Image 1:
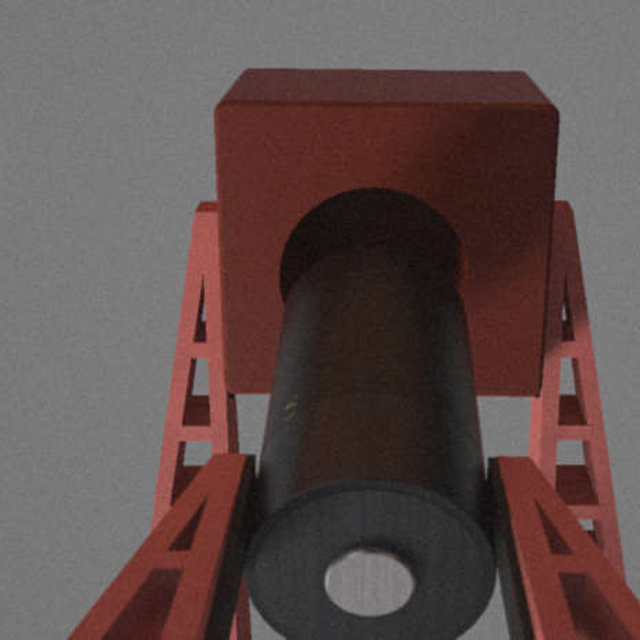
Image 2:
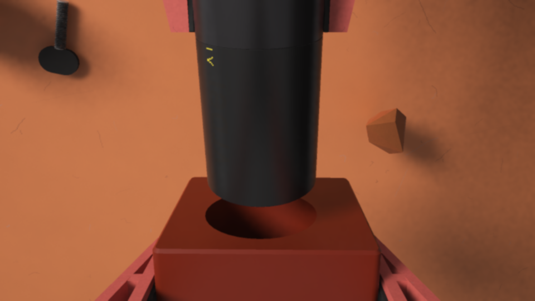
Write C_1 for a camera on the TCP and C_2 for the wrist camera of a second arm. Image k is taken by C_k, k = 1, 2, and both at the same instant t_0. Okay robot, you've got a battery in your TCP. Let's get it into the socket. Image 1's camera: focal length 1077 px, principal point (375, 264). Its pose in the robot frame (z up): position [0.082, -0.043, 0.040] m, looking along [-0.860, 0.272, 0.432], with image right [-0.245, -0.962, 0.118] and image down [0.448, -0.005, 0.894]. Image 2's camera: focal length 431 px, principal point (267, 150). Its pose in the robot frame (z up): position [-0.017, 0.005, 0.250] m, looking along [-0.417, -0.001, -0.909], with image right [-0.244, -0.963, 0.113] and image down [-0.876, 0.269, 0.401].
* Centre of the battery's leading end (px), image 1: (375, 325)
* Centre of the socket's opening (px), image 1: (373, 279)
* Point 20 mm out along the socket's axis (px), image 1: (372, 317)
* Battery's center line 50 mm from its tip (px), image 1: (371, 519)
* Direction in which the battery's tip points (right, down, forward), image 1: [0.01, -0.49, 0.87]
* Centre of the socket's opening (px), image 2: (261, 212)
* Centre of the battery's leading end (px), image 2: (261, 177)
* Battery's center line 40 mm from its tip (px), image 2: (259, 46)
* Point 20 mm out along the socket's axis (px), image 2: (260, 153)
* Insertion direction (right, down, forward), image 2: [0.00, 0.96, 0.29]
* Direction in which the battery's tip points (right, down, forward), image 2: [0.01, 0.89, 0.46]
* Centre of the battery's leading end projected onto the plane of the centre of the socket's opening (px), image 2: (261, 217)
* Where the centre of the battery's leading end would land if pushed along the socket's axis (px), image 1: (375, 299)

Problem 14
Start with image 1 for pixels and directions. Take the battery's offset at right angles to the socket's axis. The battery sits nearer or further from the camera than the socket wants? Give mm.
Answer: Further, 4.1 mm.

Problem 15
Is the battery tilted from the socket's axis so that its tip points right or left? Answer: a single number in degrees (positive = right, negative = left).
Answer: 0

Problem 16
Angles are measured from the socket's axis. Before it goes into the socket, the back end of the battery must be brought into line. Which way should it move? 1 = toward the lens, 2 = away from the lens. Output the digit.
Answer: 1

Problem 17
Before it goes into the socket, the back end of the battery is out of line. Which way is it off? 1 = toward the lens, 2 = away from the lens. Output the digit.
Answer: 2

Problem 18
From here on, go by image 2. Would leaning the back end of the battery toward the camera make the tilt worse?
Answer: Yes
